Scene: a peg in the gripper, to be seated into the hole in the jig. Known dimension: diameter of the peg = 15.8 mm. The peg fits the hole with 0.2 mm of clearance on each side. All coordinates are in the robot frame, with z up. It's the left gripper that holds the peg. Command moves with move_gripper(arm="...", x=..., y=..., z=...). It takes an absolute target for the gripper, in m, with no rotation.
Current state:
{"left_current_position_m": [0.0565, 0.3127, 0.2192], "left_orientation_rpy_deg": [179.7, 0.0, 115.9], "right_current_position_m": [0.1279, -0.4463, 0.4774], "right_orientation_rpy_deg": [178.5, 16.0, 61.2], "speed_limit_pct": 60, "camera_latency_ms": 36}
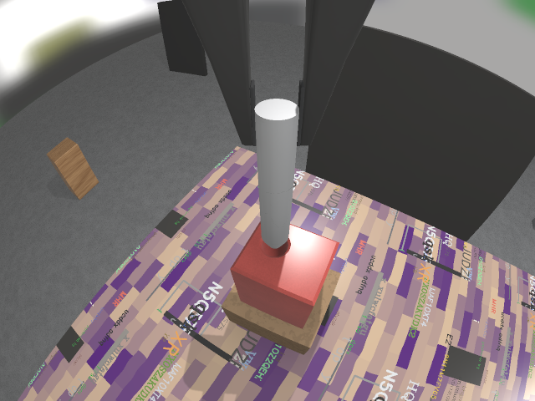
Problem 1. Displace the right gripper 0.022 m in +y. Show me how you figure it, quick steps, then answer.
Now at [0.1279, -0.4463, 0.4774]
Move by [0.0000, 0.0220, 0.0000]
x: 0.1279 + 0.0000 = 0.1279
y: -0.4463 + 0.0220 = -0.4243
z: 0.4774 + 0.0000 = 0.4774
Answer: move_gripper(arm="right", x=0.1279, y=-0.4243, z=0.4774)
